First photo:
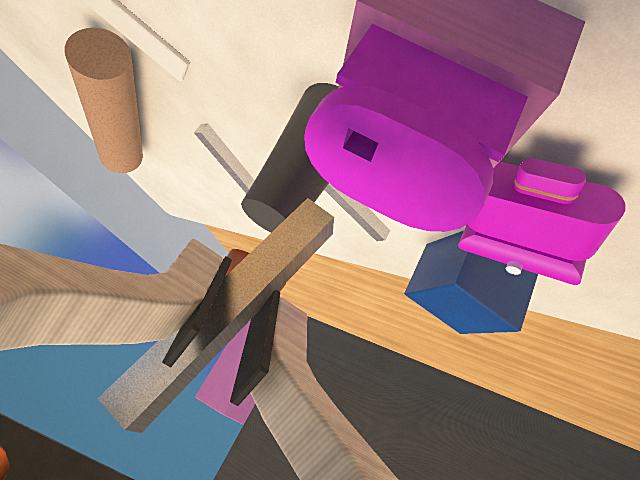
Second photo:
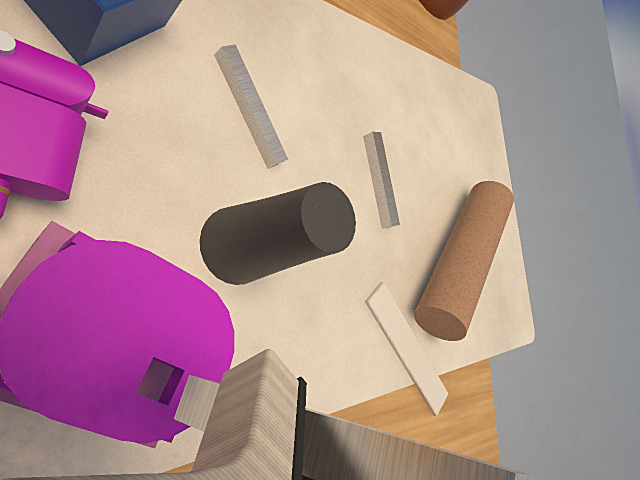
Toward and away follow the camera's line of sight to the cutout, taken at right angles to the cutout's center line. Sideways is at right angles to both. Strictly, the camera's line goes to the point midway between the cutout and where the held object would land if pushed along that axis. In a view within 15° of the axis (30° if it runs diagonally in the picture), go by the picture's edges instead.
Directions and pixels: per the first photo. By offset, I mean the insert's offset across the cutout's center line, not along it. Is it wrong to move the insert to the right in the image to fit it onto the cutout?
Yes
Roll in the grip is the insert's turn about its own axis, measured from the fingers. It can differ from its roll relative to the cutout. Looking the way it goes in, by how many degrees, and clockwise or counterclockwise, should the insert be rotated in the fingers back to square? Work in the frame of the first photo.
It should be rotated 28.4° clockwise back to square.
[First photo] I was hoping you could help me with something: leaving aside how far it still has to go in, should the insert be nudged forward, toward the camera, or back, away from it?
back
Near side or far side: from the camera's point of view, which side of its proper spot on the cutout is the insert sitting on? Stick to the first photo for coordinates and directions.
Near side
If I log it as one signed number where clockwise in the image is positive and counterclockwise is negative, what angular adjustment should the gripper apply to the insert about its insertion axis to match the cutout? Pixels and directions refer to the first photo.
7.8°
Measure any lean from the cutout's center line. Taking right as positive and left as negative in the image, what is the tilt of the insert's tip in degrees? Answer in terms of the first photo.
12.9°
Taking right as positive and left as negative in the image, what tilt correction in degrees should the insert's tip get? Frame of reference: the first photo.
-12.9°
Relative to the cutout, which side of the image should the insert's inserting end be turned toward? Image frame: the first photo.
Left
